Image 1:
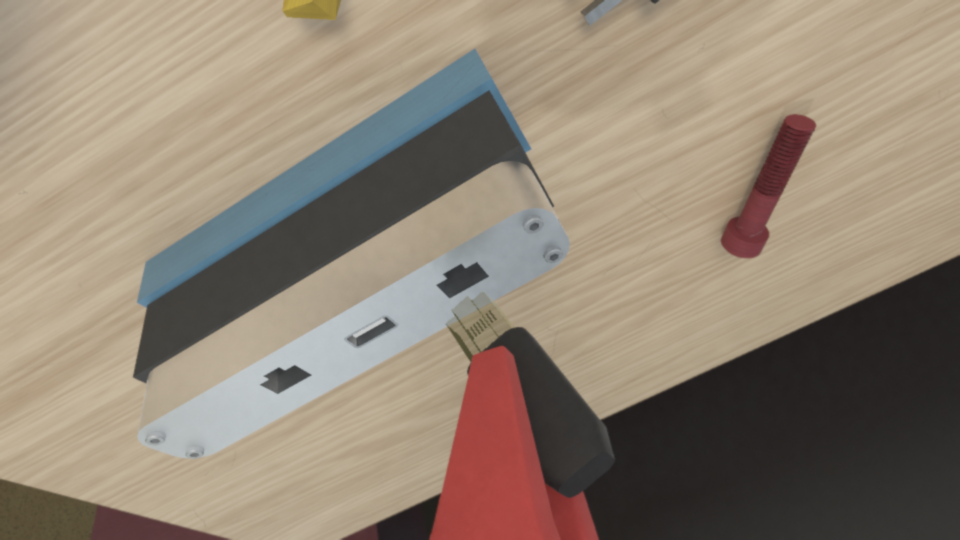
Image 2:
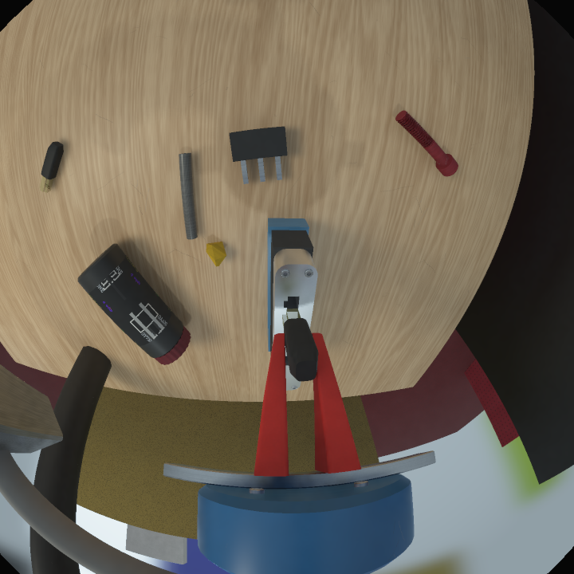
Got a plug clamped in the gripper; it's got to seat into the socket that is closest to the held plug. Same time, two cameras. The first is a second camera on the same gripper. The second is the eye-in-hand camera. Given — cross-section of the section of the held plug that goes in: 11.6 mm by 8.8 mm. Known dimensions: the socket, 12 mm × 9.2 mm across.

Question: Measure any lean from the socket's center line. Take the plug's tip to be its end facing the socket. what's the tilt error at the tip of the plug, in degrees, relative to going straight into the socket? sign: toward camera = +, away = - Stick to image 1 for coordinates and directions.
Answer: -3.7°

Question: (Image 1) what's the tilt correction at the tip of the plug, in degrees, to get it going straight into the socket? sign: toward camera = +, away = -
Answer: +3.7°

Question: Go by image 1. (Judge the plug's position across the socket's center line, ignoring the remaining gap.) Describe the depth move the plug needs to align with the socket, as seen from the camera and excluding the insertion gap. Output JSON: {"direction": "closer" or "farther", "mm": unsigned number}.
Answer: {"direction": "farther", "mm": 1.9}

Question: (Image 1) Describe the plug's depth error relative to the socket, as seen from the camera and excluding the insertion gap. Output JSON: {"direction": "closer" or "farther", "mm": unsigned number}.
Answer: {"direction": "closer", "mm": 1.9}

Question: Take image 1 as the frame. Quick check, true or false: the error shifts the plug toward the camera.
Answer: True

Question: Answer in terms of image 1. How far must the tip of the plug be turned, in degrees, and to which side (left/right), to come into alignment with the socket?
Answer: 13.7 degrees, right

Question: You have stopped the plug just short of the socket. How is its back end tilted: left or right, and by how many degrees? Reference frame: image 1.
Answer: Right, 13.7°
